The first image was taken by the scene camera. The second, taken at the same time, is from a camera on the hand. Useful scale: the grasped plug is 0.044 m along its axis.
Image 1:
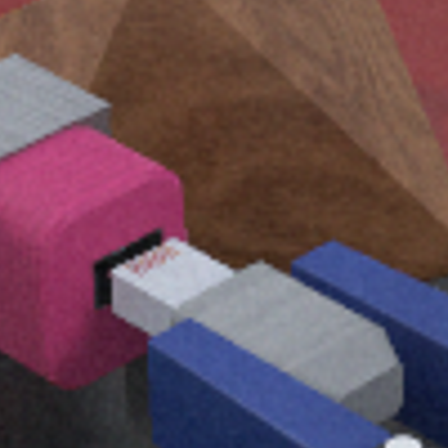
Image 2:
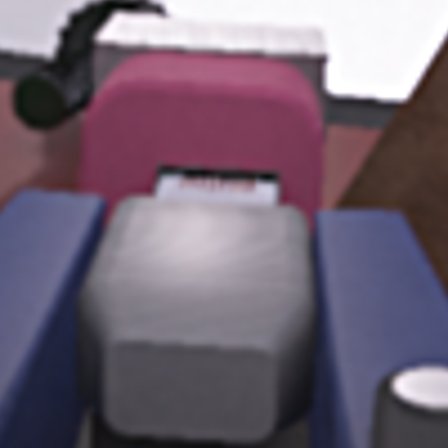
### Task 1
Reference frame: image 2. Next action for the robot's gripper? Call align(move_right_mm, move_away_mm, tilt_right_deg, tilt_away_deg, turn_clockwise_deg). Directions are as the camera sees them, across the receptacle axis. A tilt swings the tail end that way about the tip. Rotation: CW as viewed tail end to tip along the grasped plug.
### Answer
align(-0.2, 0.2, 0, 0, 0)
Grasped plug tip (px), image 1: (142, 274)
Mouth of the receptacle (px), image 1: (129, 268)
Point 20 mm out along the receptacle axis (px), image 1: (229, 326)
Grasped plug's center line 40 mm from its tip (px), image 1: (350, 393)
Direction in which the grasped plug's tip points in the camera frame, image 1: [-0.69, -0.43, 0.58]
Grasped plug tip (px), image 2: (217, 209)
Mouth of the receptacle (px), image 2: (216, 203)
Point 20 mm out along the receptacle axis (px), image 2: (206, 269)
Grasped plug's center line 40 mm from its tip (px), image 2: (193, 371)
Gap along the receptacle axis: 2 mm
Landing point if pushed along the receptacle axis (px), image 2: (218, 202)
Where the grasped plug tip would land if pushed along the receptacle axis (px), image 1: (130, 267)
